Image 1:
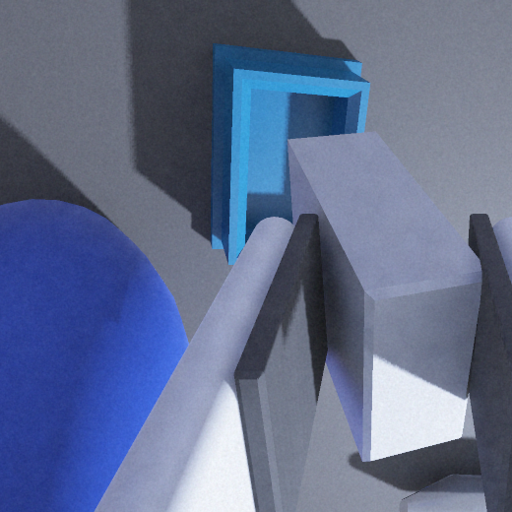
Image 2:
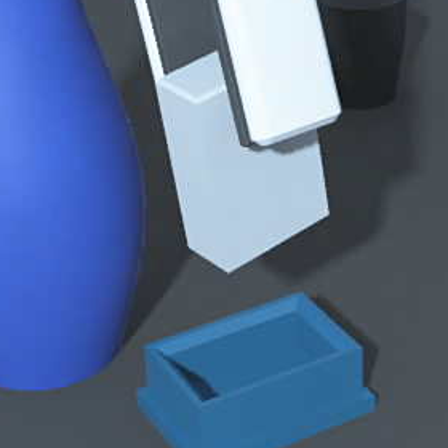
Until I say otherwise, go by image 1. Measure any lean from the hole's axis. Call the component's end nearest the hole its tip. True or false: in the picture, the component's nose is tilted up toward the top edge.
True
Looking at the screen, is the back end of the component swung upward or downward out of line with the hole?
downward
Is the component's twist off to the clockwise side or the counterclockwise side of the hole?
counterclockwise
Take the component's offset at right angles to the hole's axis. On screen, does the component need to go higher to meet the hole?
No
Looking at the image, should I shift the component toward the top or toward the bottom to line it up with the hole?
Shift it toward the bottom of the image.
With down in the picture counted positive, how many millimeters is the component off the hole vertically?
-3.0 mm
